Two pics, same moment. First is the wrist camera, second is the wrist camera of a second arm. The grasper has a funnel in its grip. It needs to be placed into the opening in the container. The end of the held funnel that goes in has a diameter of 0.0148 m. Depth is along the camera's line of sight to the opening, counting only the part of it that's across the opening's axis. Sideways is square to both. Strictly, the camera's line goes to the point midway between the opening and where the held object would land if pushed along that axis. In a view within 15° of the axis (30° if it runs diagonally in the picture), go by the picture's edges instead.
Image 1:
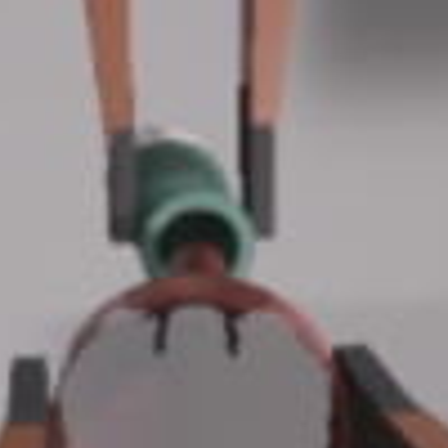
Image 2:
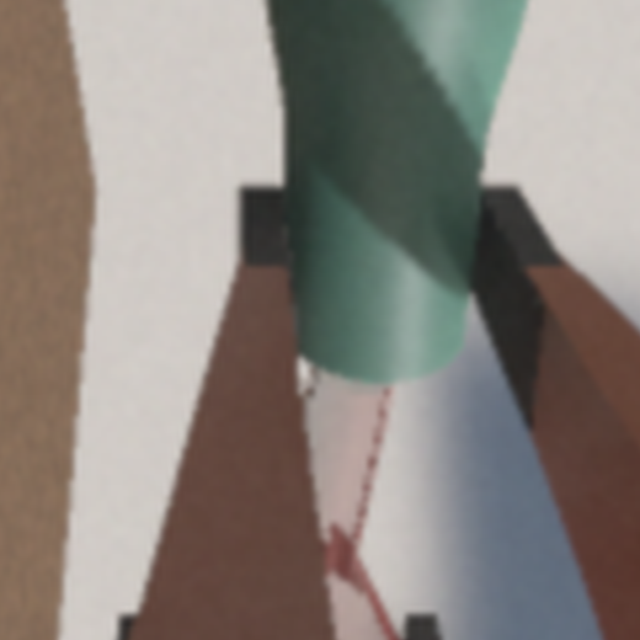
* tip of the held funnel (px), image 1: (196, 271)
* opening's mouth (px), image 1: (197, 249)
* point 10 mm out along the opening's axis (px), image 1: (204, 261)
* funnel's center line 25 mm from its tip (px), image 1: (196, 315)
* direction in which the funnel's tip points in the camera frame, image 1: [0.13, -0.36, 0.92]
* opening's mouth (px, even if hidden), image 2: (371, 327)
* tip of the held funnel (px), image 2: (355, 365)
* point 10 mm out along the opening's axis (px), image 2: (367, 387)
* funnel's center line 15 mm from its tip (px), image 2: (336, 444)
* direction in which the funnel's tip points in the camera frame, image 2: [0.13, -0.84, -0.53]
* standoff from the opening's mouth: 8.3 mm
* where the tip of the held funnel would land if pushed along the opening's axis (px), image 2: (358, 316)
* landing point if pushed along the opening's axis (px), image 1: (191, 261)
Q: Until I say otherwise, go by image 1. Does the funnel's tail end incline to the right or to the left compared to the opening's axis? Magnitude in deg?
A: 8° left
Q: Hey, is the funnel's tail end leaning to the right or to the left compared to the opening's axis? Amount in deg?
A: 8° left
